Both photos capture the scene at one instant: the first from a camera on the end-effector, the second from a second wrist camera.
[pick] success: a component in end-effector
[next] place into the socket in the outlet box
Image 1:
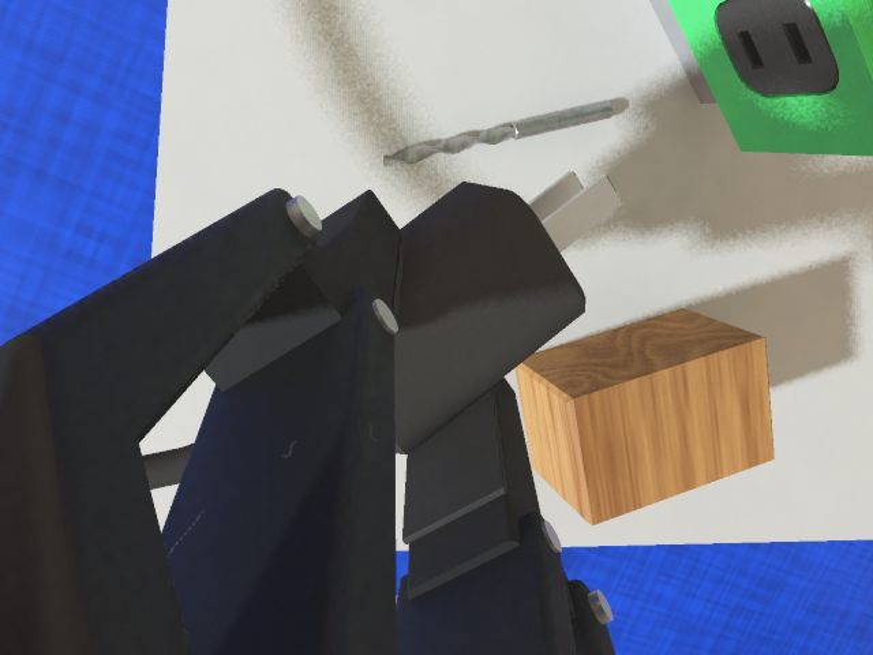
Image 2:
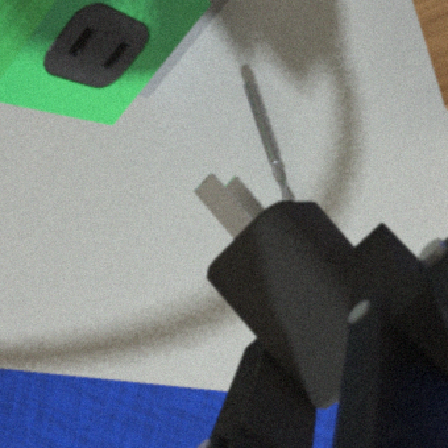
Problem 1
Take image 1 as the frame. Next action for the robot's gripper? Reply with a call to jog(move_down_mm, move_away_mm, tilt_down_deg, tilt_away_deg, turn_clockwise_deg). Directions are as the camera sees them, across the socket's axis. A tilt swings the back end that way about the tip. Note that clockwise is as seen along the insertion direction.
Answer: jog(-0.1, -0.2, 0, 0, 0)
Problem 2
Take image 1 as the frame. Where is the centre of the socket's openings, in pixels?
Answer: (772, 46)
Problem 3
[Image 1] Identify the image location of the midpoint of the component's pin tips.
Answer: (596, 185)
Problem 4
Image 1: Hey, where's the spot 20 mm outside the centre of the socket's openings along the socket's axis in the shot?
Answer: (693, 109)
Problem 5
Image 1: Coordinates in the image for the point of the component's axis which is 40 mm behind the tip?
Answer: (426, 318)
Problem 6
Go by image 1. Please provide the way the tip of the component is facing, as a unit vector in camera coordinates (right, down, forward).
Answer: [0.78, -0.61, 0.09]
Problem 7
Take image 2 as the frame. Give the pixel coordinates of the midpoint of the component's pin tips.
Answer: (215, 182)
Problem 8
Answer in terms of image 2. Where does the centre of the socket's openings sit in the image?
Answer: (100, 49)
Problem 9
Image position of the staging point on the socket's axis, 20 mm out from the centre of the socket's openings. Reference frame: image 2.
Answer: (152, 110)
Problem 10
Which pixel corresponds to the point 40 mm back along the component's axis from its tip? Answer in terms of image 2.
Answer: (322, 307)
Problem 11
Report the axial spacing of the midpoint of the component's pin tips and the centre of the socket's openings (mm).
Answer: 43.8 mm
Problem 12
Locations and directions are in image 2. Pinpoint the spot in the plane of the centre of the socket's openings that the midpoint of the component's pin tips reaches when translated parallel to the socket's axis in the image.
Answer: (100, 48)
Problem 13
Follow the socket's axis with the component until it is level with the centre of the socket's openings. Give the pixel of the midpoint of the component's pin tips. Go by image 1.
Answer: (772, 47)
